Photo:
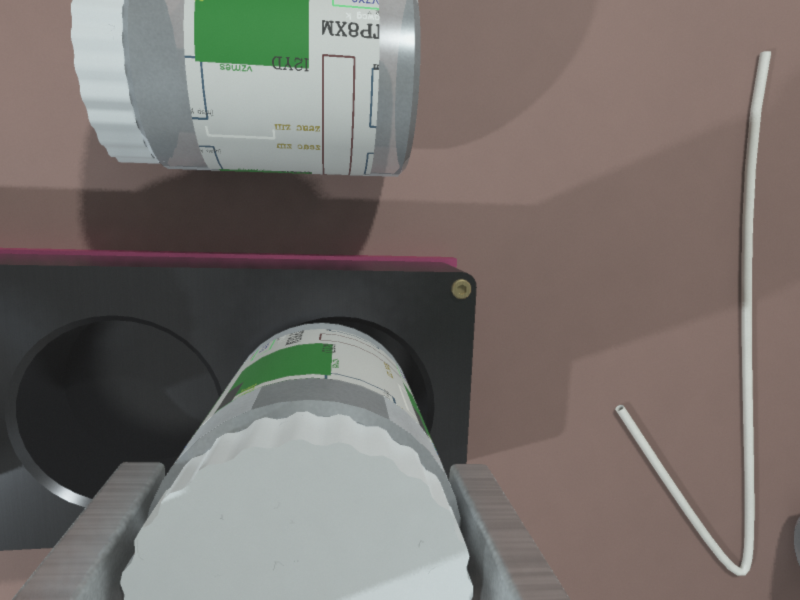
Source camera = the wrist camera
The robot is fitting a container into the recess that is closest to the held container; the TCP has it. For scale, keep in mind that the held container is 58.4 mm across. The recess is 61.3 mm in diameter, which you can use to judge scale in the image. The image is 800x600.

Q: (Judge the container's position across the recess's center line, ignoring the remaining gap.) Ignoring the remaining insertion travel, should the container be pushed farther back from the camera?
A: Yes.
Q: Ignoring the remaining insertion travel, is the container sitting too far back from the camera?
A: No.
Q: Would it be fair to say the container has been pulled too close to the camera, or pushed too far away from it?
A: pulled
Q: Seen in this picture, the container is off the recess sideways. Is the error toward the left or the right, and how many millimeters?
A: Toward the left, 6 mm
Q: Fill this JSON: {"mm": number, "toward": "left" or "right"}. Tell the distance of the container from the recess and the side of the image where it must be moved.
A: {"mm": 6, "toward": "right"}
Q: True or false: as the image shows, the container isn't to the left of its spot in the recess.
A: False
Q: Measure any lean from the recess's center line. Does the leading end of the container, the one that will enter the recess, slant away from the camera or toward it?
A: away
